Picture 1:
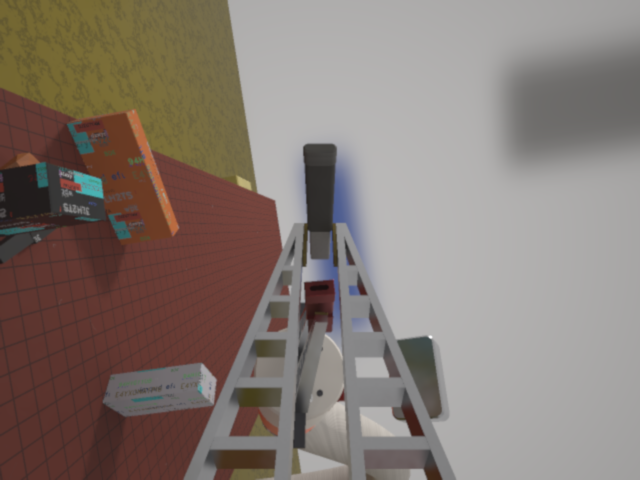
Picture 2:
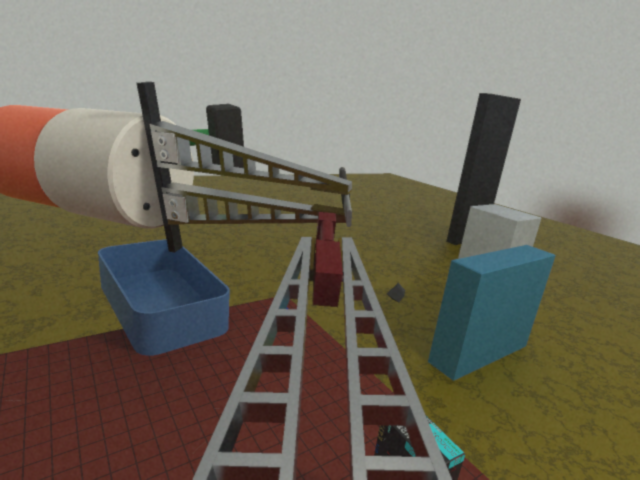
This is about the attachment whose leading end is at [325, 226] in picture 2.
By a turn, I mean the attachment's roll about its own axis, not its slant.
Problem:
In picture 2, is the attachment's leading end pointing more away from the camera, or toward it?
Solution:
Away
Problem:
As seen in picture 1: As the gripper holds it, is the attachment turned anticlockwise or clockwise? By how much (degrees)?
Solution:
Anticlockwise, 5°
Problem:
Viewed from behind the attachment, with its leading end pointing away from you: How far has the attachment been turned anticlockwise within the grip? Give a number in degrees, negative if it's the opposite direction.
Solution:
-5
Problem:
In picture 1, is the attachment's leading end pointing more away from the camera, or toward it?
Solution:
Toward
